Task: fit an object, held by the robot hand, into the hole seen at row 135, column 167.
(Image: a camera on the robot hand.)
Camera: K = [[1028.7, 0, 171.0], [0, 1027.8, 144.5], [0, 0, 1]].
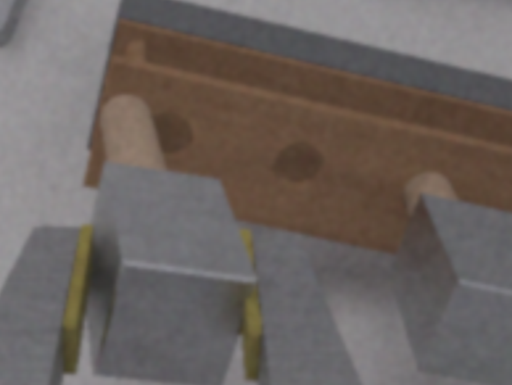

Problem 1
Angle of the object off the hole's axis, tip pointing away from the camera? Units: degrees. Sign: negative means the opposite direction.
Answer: 1
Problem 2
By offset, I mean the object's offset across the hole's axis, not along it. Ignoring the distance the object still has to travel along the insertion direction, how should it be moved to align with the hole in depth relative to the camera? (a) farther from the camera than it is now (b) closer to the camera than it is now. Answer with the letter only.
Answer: a
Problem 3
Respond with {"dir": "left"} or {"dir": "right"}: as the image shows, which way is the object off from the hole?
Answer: {"dir": "left"}
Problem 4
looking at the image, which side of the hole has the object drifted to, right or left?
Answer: left
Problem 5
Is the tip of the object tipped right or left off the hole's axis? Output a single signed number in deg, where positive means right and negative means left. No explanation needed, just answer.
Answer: -8
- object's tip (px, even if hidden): (124, 116)
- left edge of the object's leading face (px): (105, 115)
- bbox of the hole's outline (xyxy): [141, 112, 192, 159]
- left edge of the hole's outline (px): (141, 133)
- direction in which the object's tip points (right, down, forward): [-0.13, -0.42, 0.90]
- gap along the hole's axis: 1.9 mm
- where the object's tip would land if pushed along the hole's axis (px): (125, 112)
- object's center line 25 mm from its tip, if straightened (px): (117, 170)
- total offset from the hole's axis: 10.2 mm
